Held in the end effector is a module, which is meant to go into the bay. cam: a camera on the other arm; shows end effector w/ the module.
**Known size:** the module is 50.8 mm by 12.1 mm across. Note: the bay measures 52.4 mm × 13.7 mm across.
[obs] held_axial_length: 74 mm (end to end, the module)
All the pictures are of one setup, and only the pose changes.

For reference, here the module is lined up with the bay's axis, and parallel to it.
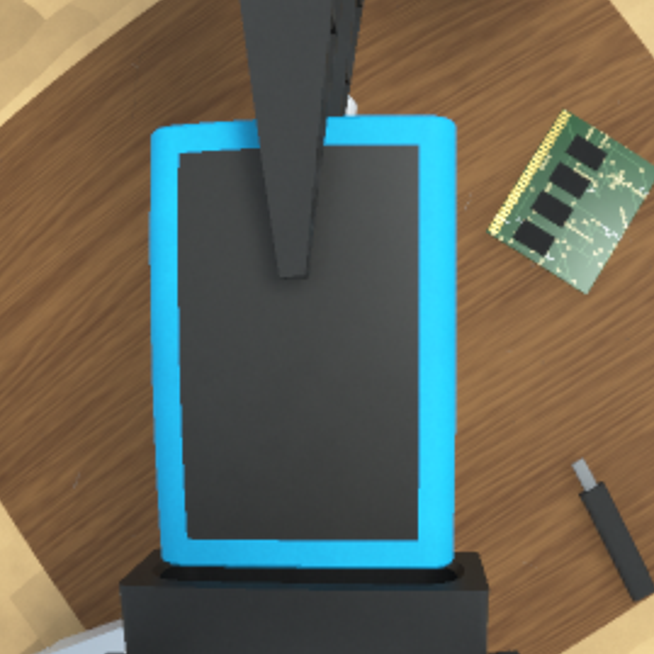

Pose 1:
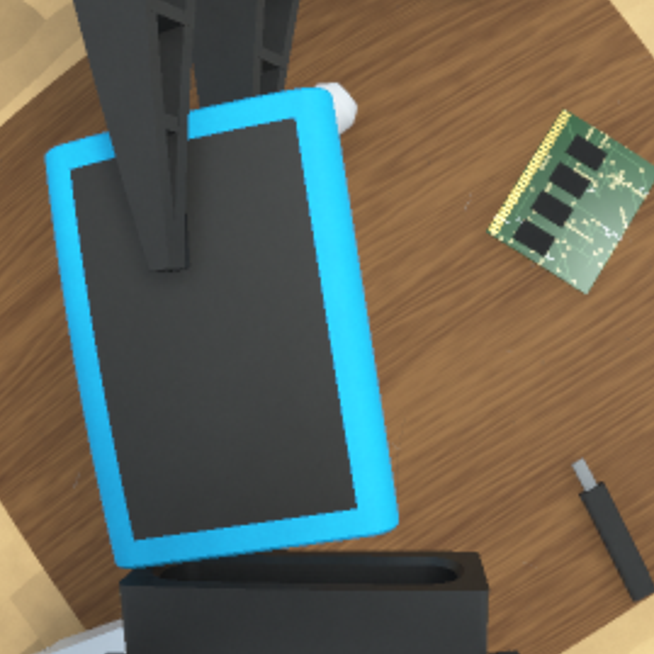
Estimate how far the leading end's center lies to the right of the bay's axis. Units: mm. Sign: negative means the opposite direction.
-8.8
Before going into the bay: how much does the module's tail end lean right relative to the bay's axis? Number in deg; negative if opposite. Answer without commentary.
-9
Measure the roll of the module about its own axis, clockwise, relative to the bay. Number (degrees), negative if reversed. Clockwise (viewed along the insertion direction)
0

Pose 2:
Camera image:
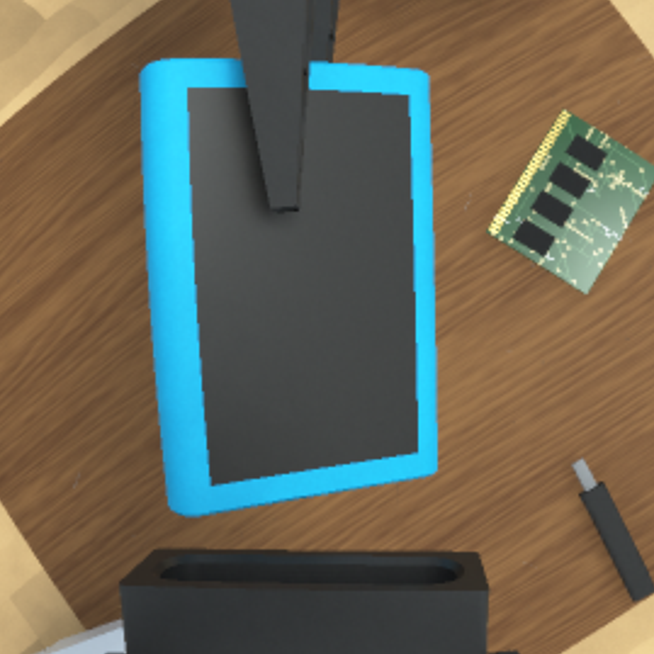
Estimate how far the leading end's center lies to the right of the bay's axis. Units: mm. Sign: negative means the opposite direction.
+0.8
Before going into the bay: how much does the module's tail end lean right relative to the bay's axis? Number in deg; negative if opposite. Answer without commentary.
-2
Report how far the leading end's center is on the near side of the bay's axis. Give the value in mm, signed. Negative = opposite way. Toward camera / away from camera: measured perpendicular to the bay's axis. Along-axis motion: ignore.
-7.7
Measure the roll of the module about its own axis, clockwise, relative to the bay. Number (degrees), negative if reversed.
-28

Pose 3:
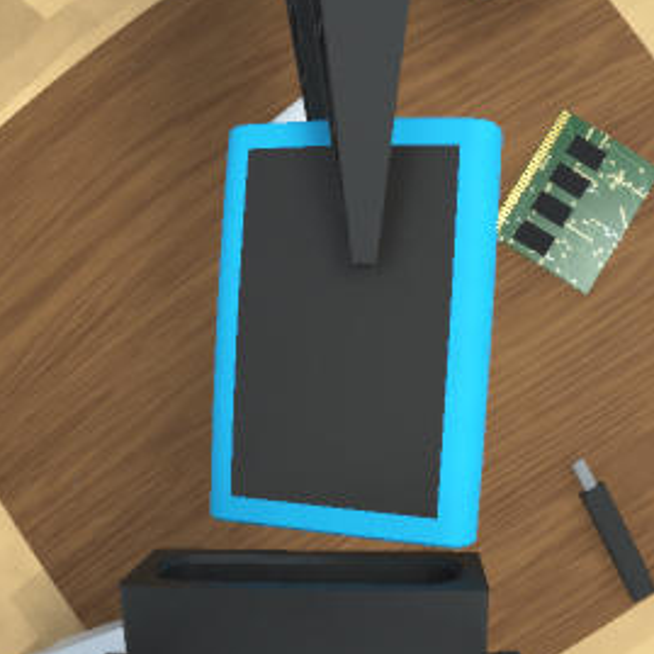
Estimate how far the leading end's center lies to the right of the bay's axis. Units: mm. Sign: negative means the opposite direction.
+6.0
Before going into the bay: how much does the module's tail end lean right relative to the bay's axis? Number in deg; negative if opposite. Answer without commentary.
+4
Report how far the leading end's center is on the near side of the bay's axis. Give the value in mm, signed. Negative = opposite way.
-10.2
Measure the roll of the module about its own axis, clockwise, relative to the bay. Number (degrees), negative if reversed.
+13

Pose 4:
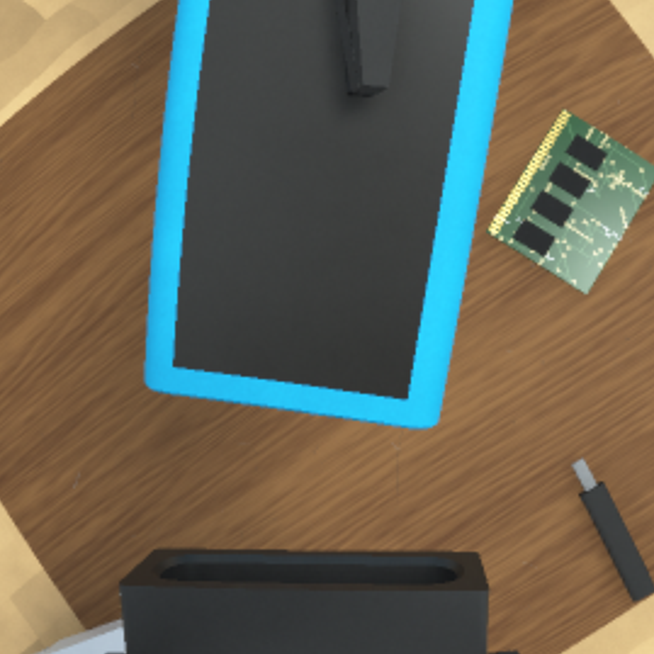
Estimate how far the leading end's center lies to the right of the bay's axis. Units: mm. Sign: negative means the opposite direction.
-2.0
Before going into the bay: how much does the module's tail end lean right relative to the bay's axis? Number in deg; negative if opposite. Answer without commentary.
+7
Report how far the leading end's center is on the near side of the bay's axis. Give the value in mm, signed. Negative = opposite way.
-2.9
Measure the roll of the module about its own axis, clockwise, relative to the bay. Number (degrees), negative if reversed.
-1
